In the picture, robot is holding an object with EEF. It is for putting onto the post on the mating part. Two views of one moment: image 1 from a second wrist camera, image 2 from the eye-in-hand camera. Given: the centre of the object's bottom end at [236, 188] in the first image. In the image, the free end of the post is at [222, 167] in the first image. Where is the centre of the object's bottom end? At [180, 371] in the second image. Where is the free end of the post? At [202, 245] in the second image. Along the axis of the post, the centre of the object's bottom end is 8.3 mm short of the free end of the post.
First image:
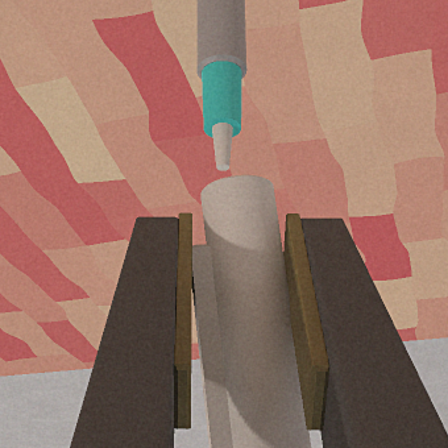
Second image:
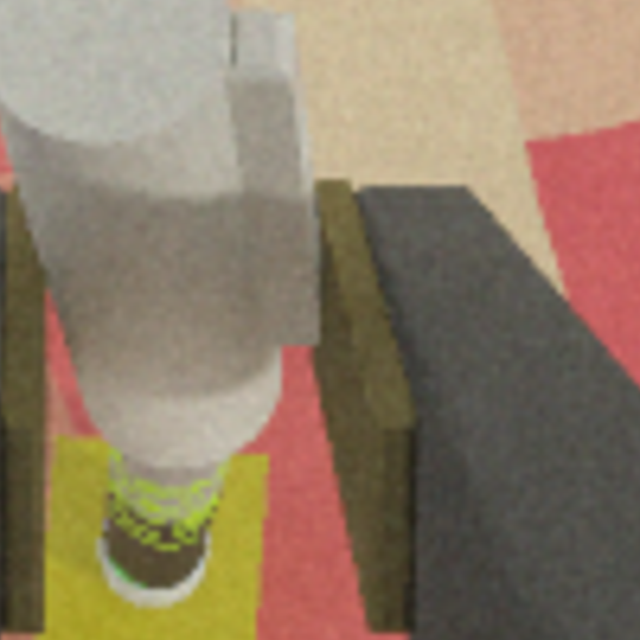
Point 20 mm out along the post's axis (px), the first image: [224, 296]
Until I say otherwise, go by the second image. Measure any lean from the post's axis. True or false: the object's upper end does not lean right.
true
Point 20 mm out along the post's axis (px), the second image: [220, 138]
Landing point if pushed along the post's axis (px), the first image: [235, 135]
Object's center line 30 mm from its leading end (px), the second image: [121, 110]
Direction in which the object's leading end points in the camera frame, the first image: [-0.09, -0.93, 0.36]
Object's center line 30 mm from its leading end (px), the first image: [266, 422]
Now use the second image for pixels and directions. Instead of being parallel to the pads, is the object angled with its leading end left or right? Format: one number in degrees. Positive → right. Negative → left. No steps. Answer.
6
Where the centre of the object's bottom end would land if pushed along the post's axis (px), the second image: [175, 406]
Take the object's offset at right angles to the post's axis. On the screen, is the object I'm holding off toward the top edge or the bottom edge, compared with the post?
bottom
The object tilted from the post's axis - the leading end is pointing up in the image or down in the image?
Down
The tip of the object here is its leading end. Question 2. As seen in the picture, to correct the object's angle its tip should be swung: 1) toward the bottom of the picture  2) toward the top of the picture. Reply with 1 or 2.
2
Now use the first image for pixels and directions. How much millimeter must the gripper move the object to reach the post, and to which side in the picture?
2 mm to the left
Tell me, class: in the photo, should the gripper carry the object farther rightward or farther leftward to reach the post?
It should carry it farther leftward.
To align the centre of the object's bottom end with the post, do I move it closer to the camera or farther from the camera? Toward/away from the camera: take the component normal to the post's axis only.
Farther
